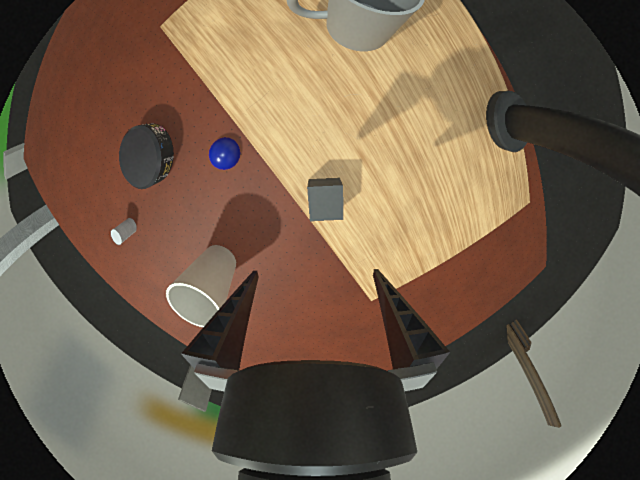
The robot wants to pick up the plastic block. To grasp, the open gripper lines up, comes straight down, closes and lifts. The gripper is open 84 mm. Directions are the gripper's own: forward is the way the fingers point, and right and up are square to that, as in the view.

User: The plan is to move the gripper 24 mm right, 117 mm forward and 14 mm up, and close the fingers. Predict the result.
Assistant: It's held firmly, and lifts cleanly.

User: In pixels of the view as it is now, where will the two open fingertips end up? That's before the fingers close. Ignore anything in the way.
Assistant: [300, 200] and [371, 199]

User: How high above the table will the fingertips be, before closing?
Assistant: 11 mm

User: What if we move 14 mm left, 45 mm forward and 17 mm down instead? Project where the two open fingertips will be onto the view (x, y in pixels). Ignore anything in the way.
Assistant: [257, 257] and [346, 256]

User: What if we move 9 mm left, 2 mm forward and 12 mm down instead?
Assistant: [251, 284] and [359, 283]

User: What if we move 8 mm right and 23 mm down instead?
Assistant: [272, 296] and [378, 294]

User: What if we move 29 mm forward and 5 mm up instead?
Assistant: [264, 247] and [366, 245]

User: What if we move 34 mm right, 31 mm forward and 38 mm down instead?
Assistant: [308, 284] and [394, 281]

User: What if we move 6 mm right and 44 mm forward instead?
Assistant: [275, 243] and [369, 241]

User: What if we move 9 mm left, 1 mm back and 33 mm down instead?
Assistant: [254, 305] and [356, 305]

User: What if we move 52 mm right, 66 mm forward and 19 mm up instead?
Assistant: [326, 212] and [410, 213]
